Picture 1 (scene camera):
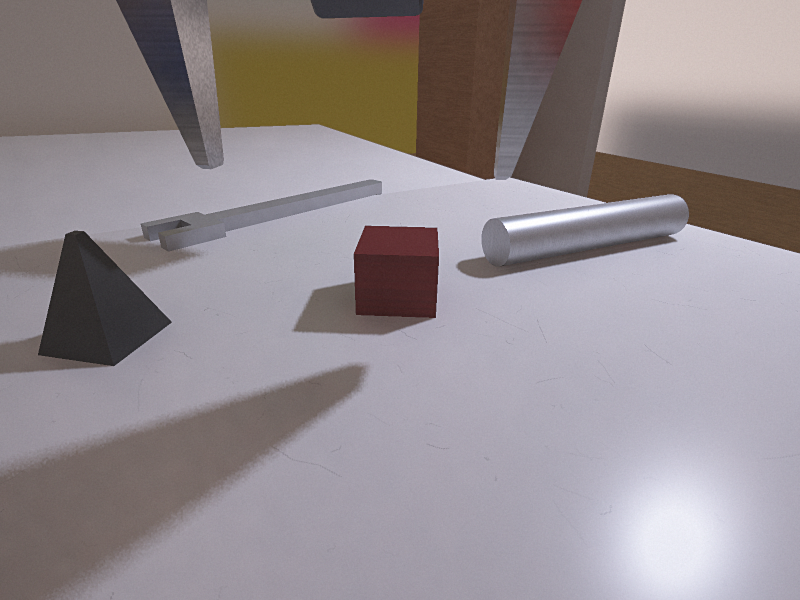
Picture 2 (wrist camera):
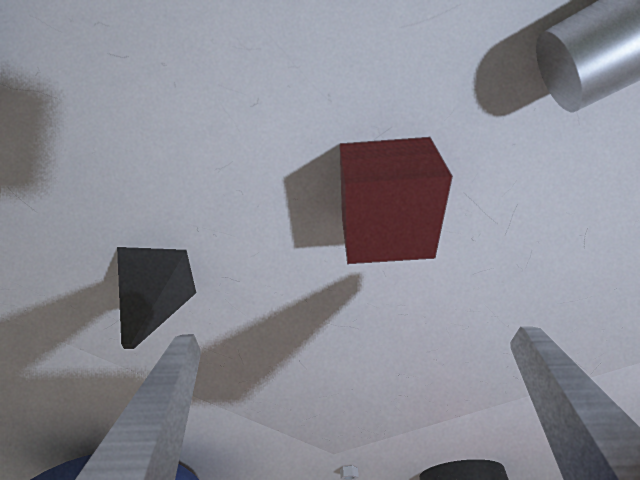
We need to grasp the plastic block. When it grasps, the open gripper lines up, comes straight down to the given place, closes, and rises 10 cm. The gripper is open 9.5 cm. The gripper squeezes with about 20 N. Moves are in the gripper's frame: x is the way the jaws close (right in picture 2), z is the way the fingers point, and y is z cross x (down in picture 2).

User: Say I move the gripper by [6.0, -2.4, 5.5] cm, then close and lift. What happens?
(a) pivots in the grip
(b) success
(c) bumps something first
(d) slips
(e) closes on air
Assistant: c

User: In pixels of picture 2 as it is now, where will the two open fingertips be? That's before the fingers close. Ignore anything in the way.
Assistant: [381, 172] and [634, 168]

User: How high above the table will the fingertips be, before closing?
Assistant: 0.1 cm
